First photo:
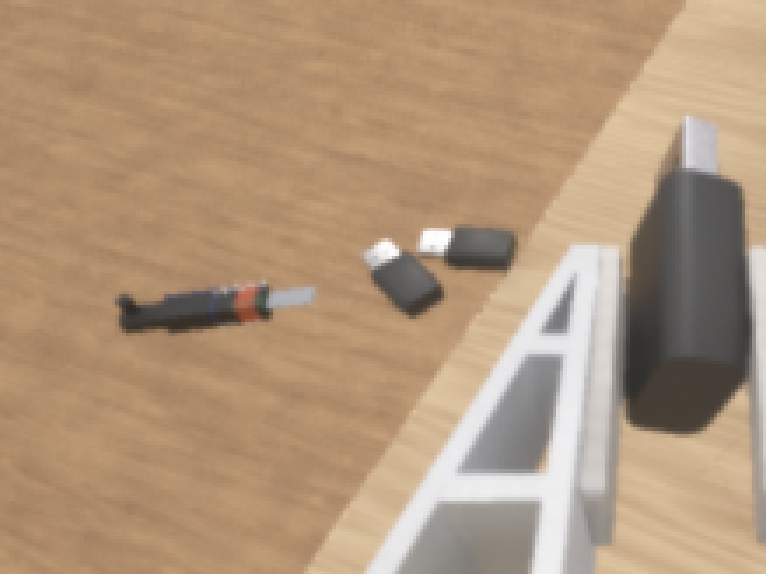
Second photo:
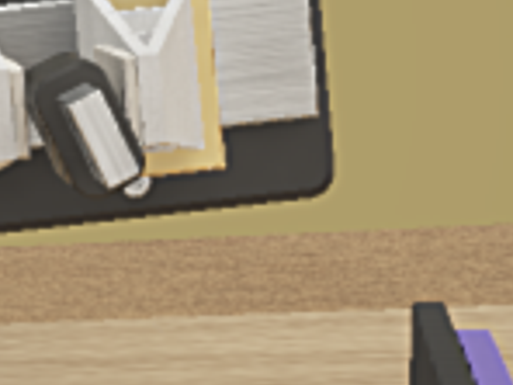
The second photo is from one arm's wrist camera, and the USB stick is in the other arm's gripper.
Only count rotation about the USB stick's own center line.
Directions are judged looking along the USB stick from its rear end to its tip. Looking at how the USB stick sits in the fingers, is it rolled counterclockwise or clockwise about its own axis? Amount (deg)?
clockwise, 20 degrees

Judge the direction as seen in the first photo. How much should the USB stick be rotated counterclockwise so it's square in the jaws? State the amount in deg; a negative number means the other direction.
+20

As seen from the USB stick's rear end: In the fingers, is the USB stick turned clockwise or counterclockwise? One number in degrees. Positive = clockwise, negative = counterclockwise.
+20
